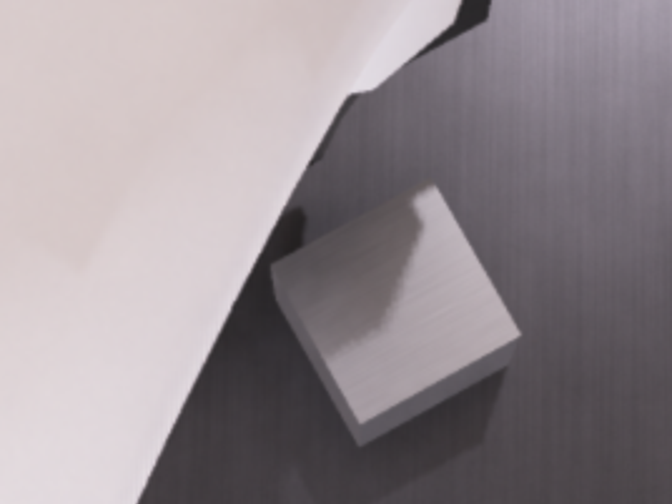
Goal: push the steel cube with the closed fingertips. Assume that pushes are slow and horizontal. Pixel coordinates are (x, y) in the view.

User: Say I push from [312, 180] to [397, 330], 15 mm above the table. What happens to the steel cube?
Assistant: It slides along with almost no turn.
